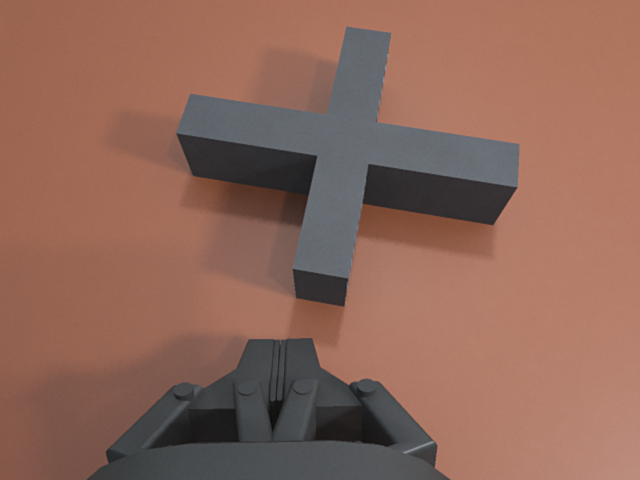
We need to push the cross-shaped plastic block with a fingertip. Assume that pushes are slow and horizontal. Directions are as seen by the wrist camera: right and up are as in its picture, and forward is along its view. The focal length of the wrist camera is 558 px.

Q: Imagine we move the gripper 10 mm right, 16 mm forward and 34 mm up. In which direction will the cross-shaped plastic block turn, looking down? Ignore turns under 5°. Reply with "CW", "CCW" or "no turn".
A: no turn

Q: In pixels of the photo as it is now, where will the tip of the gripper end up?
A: (317, 239)

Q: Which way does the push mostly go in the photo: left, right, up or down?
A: up

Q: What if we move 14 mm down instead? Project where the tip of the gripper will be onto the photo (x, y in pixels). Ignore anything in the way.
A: (281, 412)

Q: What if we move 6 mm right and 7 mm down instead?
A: (302, 388)

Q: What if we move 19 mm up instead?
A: (281, 295)

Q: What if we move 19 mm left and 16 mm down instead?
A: (214, 419)
